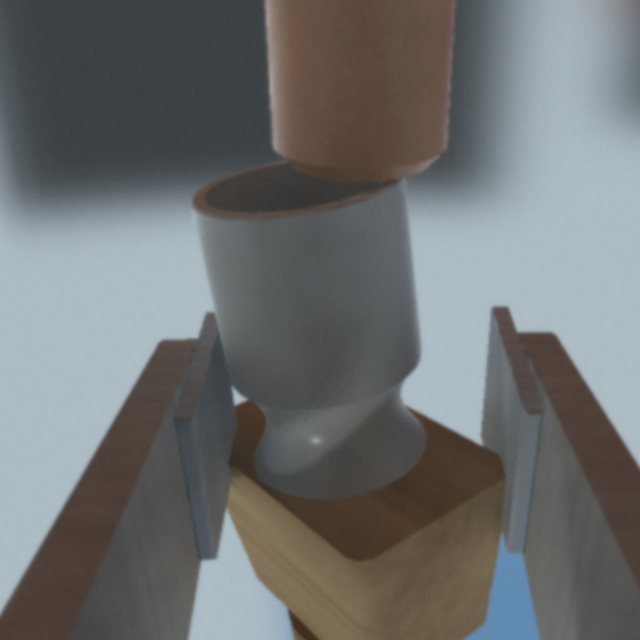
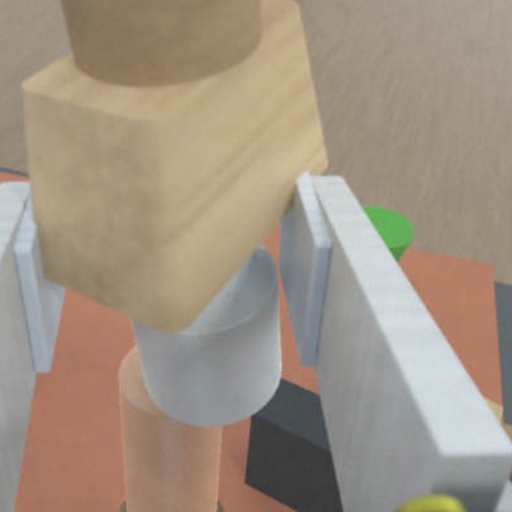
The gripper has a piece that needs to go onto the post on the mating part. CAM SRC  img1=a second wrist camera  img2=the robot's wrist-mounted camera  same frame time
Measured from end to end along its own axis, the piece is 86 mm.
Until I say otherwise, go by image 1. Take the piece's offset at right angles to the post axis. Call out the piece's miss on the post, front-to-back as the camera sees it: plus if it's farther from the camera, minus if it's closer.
-2 mm
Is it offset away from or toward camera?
Toward
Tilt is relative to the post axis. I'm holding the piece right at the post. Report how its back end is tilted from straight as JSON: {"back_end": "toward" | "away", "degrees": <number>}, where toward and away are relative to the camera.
{"back_end": "toward", "degrees": 3}
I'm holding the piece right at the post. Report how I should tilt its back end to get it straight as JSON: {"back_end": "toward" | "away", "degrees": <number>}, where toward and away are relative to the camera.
{"back_end": "away", "degrees": 3}
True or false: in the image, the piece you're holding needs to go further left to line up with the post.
False
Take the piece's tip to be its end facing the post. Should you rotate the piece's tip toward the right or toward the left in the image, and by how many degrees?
Toward the right, 7°
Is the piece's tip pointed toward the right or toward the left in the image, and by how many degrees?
Toward the left, 7°
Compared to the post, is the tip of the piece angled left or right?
Left.
